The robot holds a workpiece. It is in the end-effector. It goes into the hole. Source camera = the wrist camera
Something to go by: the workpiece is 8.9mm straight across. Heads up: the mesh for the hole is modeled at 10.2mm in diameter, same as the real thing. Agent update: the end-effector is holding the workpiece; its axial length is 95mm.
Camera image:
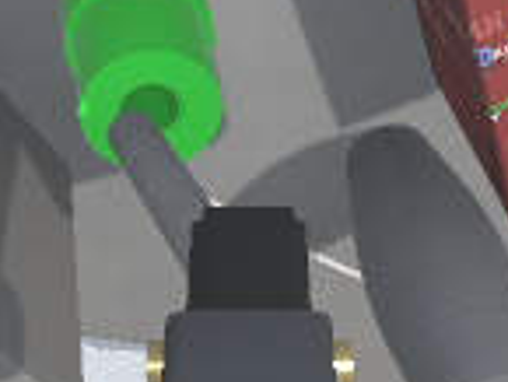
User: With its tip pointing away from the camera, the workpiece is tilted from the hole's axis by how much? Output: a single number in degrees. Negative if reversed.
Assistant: 10

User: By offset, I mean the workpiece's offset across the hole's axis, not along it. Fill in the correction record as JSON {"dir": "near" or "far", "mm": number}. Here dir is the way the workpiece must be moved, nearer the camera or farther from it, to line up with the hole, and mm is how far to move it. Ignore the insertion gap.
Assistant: {"dir": "near", "mm": 2.3}

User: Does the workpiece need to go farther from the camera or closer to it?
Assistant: Closer to the camera, by 2.3 mm.

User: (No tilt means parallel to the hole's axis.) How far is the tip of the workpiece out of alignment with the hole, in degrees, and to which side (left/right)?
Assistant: 12 degrees, left

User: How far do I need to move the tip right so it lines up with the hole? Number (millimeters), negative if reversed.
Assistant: 4.0

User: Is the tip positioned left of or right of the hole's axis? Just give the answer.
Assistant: left

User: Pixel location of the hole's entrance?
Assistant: (151, 113)

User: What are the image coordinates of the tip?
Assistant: (131, 134)

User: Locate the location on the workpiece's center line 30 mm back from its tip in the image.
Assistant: (181, 210)

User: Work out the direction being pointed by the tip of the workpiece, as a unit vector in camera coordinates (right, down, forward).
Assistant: [-0.34, -0.49, 0.80]

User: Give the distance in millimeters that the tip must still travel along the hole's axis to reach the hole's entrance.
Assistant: 2.4 mm

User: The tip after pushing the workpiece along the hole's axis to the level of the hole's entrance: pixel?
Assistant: (130, 126)
